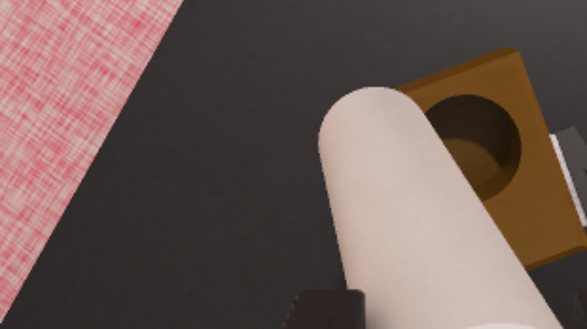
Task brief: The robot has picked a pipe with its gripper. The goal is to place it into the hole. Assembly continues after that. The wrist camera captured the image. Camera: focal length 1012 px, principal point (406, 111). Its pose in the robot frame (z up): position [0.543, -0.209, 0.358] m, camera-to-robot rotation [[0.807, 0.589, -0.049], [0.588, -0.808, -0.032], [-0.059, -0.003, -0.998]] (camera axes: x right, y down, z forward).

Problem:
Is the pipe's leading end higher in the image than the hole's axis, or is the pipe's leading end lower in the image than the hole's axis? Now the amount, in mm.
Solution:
Higher, 3 mm

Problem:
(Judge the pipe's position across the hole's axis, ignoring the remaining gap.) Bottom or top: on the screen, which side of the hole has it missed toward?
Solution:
top

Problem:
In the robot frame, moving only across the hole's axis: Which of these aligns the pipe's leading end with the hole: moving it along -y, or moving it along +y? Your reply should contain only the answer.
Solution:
+y

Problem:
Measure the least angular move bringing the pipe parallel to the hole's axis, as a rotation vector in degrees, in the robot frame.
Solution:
[-2, -11, 0]

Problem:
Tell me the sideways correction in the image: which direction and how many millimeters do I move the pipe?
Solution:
Right, 20 mm

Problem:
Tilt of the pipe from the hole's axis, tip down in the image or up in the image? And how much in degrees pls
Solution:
Up, 8°

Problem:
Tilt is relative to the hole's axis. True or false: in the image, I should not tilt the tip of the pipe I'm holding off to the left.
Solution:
True

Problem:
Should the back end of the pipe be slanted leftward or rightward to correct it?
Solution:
It should be slanted leftward.

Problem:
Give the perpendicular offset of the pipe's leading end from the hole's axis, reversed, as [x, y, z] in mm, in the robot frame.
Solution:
[17.6, 9.1, -1.5]

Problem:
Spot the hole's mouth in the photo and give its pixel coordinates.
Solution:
(466, 149)

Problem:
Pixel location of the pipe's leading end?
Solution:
(374, 141)

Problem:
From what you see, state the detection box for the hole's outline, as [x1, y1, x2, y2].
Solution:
[410, 94, 521, 204]

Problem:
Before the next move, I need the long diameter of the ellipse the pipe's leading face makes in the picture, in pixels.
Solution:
112 px

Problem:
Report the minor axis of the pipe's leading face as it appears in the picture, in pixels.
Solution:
106 px

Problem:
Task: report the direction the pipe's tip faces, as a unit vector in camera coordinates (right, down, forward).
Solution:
[-0.14, -0.24, 0.96]

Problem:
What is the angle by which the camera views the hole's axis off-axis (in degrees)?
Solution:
9°

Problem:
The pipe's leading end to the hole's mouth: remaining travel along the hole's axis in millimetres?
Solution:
Unclear from nearly end-on: about 0 to 17 mm. A look from the side would settle it.

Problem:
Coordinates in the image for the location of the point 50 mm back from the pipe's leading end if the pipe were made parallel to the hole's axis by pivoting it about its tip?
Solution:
(365, 183)

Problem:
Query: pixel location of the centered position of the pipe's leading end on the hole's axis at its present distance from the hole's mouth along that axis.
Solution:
(468, 155)

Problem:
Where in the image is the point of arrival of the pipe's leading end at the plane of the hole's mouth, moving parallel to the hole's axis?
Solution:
(376, 136)
